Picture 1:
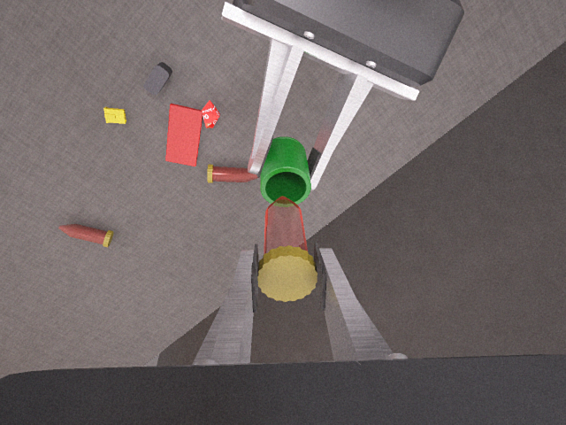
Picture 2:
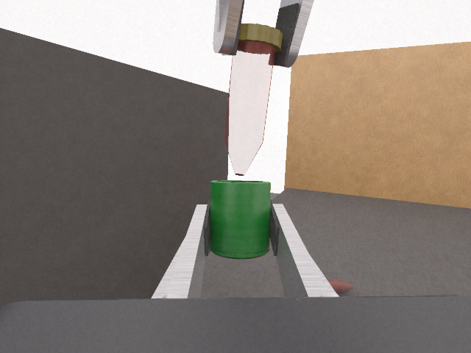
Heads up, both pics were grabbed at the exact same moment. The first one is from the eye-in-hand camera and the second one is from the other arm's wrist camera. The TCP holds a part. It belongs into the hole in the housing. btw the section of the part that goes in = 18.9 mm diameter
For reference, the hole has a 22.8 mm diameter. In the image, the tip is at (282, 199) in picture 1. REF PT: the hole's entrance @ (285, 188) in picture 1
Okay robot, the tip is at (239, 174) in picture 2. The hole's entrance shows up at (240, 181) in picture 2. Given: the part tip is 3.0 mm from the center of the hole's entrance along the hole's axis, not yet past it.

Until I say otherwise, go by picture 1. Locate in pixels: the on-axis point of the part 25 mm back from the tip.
(284, 224)

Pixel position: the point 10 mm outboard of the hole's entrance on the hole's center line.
(286, 200)

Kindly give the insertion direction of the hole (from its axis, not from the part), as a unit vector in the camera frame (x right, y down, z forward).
[-0.04, -0.68, 0.73]

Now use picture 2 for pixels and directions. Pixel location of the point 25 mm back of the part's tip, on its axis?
(245, 123)

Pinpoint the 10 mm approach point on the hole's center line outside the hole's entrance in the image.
(240, 160)

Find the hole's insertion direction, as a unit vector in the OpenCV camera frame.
[-0.01, 1.00, 0.02]

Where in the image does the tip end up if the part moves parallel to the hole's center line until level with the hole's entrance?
(239, 180)

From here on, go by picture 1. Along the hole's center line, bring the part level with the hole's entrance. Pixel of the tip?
(282, 196)

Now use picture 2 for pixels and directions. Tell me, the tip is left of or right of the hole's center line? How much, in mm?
0.6 mm left

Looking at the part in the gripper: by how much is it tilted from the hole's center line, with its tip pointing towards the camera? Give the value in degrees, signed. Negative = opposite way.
-11

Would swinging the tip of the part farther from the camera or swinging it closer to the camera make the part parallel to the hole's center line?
Closer

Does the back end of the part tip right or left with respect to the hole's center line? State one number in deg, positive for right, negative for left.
6

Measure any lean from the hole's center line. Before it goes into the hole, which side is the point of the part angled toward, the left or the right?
It's angled toward the left.

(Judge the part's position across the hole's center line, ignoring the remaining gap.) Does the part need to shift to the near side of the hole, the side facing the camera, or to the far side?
near

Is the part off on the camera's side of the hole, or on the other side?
the other side
